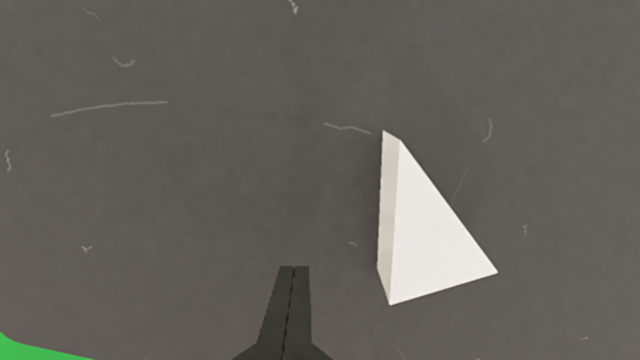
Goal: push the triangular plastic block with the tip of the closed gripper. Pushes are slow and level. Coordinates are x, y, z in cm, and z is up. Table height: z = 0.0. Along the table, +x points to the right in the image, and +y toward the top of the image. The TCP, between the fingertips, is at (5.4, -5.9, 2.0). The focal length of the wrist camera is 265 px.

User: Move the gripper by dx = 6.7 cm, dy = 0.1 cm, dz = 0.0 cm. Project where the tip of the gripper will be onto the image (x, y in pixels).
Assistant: (454, 278)

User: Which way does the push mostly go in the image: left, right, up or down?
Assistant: right

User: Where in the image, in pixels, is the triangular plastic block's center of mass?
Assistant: (418, 230)

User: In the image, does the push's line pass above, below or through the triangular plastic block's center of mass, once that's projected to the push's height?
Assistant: Below it

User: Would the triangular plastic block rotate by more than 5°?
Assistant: Yes
